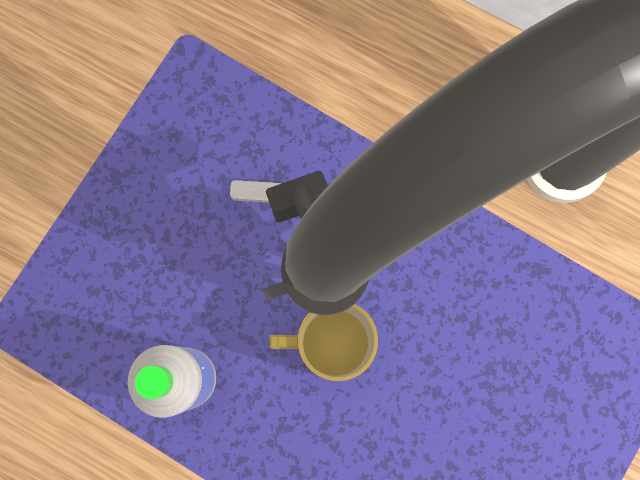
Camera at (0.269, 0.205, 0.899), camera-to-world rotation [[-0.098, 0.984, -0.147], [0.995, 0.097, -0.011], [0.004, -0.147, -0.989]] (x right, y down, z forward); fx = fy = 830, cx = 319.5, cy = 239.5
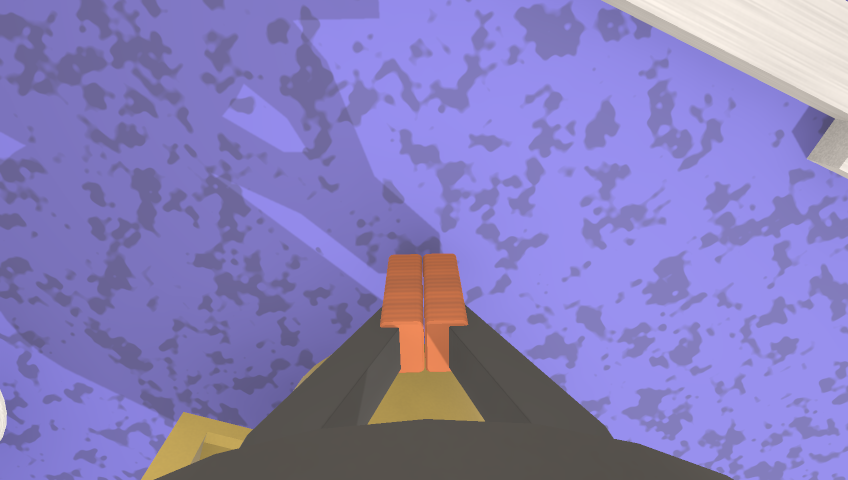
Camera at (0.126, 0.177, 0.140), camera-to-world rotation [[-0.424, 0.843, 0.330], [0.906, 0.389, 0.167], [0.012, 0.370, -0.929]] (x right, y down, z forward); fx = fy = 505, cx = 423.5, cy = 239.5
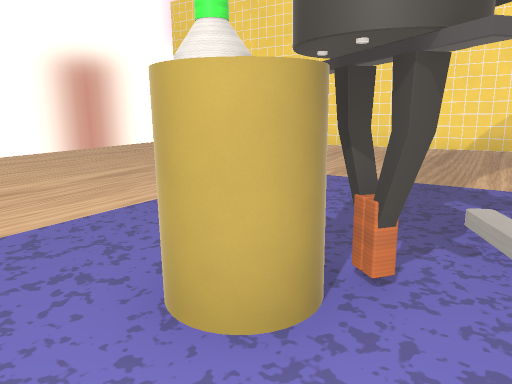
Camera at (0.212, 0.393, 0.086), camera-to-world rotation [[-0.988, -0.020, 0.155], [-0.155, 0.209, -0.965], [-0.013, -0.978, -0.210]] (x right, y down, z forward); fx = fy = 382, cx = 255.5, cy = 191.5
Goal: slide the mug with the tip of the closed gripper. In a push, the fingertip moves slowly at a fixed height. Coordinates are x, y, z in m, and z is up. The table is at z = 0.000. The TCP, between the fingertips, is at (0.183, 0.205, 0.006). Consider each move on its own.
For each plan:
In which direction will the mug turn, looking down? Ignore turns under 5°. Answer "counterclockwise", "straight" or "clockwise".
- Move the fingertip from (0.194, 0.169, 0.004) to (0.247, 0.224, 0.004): clockwise
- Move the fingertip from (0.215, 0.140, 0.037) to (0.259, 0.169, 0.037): counterclockwise
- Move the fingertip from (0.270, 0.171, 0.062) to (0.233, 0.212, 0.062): clockwise
